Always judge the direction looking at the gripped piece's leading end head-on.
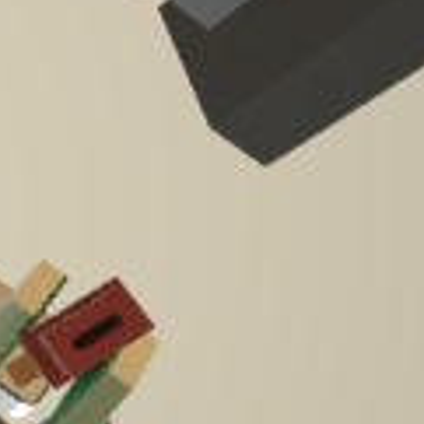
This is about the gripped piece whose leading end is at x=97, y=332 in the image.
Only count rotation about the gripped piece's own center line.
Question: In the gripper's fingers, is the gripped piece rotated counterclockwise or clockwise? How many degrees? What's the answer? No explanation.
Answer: Clockwise, 18°
